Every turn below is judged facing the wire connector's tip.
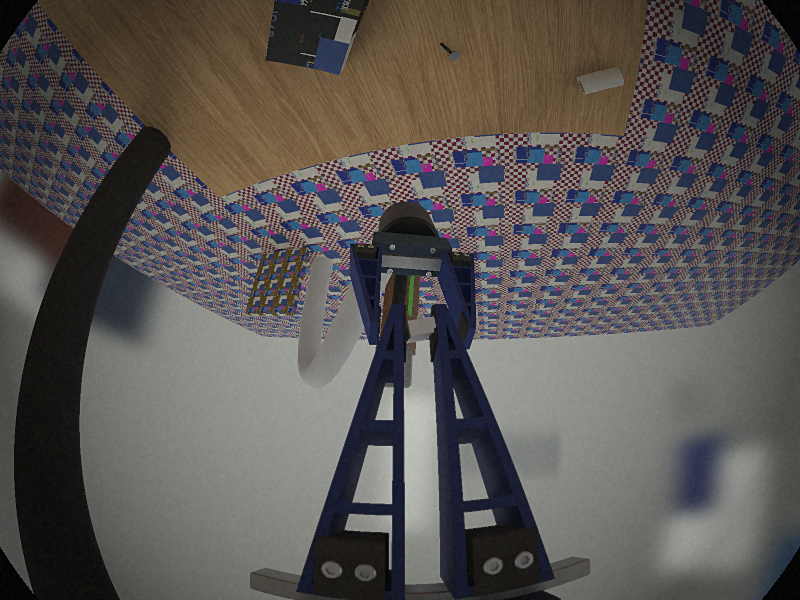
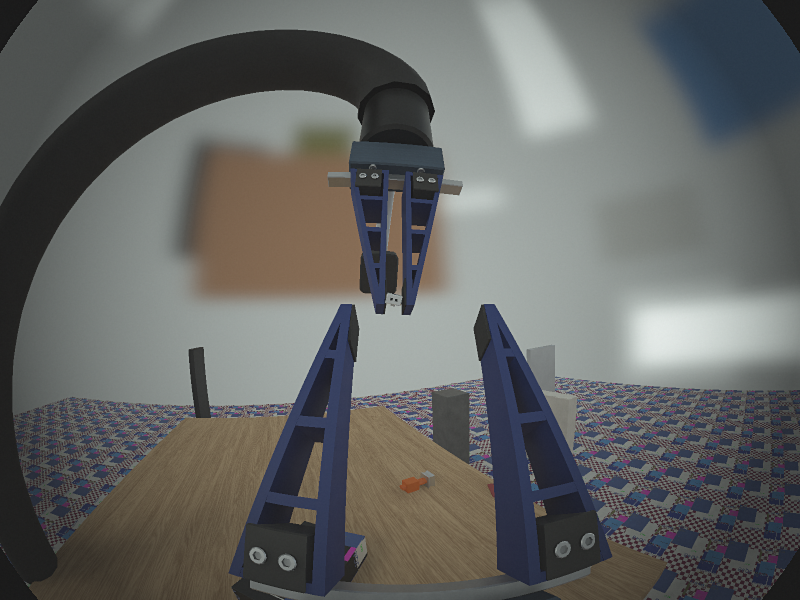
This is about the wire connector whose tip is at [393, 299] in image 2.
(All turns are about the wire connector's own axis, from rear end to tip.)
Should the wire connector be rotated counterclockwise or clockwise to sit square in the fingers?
counterclockwise
